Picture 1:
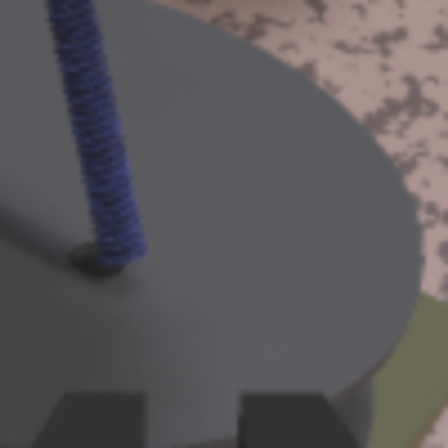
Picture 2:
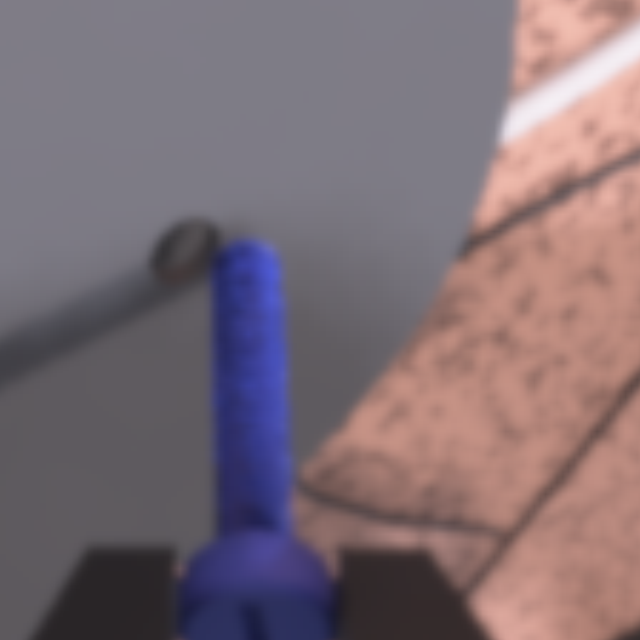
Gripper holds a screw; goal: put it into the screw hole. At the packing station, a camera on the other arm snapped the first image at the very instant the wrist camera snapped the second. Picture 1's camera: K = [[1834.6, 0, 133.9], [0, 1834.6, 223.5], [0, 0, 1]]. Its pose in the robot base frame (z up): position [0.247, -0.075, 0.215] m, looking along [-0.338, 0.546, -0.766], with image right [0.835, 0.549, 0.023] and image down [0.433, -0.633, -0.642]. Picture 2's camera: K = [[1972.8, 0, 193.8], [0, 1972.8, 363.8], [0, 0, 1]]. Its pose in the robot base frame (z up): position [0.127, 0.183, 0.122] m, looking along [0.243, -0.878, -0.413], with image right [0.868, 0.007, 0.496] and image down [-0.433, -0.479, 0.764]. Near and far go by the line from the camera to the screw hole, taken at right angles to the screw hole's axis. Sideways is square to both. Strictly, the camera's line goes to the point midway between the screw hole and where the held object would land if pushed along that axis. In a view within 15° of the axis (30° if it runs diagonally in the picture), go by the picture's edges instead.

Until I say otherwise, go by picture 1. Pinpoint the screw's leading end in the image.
[123, 257]
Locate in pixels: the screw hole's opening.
[97, 259]
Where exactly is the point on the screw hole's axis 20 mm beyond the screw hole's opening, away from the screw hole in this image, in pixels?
[126, 121]
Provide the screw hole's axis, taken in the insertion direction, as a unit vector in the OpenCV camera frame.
[-0.18, 0.79, 0.58]
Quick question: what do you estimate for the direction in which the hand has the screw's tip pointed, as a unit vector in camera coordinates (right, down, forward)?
[0.20, 0.94, 0.29]
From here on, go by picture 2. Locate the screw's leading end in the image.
[245, 264]
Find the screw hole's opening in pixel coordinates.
[185, 251]
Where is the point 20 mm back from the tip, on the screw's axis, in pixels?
[250, 427]
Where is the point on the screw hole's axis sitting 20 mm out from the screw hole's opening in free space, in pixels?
[305, 393]
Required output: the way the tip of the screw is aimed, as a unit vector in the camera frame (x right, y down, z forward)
[0.00, -0.67, 0.74]
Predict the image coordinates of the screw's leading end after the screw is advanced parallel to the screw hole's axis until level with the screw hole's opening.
[227, 243]
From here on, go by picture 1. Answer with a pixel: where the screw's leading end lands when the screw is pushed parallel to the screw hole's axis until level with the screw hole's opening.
[119, 279]
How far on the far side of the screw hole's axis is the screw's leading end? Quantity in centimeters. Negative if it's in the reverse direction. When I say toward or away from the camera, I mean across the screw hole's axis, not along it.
-0.29
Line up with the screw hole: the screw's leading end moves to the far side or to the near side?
far side
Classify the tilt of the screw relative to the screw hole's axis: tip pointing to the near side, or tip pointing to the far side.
near side
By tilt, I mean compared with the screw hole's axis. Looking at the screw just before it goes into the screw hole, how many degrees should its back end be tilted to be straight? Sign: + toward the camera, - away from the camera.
+17.3°
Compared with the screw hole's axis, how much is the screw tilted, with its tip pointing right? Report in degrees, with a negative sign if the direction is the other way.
23.1
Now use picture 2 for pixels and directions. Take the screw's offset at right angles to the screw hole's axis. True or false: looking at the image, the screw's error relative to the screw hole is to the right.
True
